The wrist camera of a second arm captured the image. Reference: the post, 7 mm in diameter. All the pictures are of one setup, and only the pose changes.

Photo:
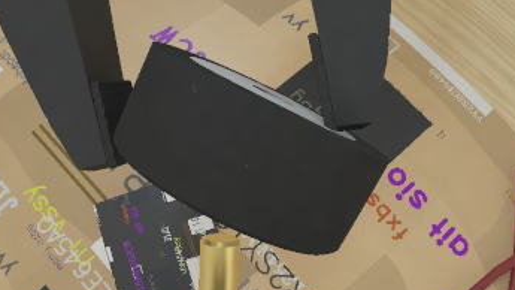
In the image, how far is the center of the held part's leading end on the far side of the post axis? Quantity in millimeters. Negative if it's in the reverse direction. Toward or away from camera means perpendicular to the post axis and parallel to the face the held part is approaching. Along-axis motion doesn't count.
1.0

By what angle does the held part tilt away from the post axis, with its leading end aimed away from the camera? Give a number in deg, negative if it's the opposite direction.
5
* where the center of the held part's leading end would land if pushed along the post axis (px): (226, 236)

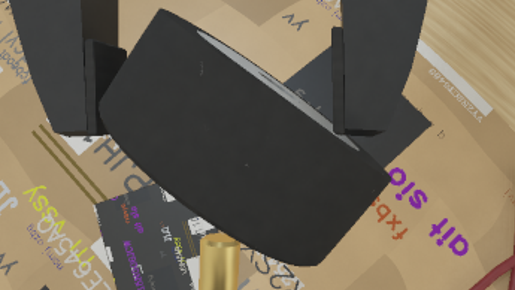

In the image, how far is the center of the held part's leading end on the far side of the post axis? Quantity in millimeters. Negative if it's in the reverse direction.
-5.8

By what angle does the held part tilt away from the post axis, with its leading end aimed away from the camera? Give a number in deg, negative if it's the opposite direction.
7
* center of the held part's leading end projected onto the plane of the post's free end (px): (211, 247)

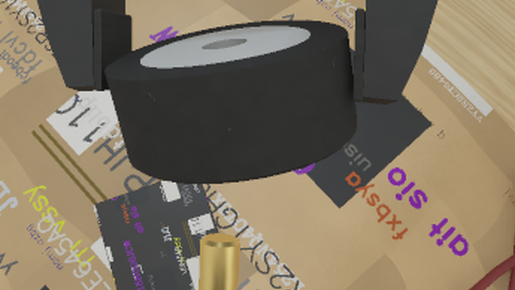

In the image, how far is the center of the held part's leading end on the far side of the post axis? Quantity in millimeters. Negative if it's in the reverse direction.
10.8

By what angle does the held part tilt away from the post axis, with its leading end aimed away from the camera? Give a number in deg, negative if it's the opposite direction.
15
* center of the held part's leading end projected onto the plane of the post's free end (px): (237, 223)

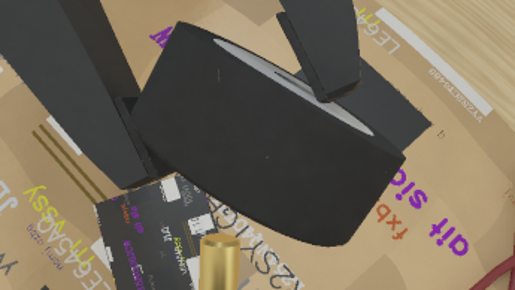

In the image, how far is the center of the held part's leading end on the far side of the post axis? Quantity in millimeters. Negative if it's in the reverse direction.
1.7

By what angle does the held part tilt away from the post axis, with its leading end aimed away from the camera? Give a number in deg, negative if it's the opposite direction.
8
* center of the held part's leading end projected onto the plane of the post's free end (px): (240, 236)

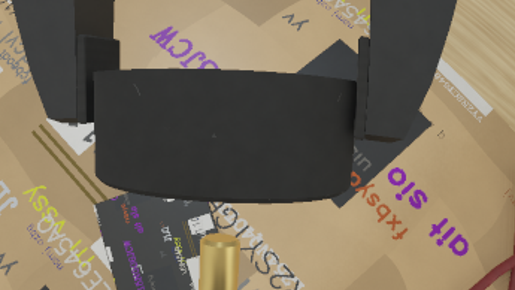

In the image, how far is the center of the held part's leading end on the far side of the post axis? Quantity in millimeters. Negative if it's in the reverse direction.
0.0

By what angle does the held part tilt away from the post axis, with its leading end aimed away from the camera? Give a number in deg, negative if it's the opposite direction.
0
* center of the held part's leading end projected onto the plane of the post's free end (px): (220, 237)

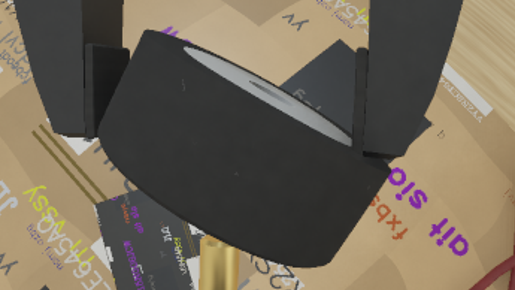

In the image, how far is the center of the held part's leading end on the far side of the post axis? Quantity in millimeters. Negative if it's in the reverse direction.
-4.5

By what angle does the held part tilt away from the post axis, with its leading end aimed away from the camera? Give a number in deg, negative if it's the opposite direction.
8
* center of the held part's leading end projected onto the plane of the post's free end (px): (216, 244)

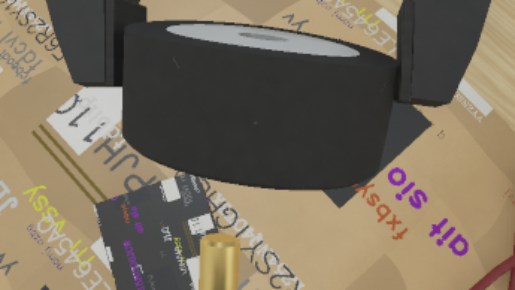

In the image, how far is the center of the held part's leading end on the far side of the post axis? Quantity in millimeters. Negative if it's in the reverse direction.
-0.4

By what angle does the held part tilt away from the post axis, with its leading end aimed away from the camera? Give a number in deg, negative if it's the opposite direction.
12
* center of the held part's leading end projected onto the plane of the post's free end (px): (246, 239)

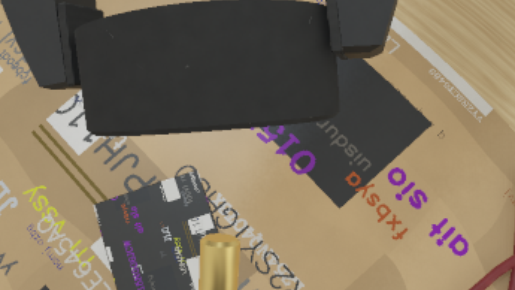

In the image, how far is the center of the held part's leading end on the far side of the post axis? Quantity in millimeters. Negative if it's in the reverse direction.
2.7
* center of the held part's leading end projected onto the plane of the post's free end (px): (209, 233)
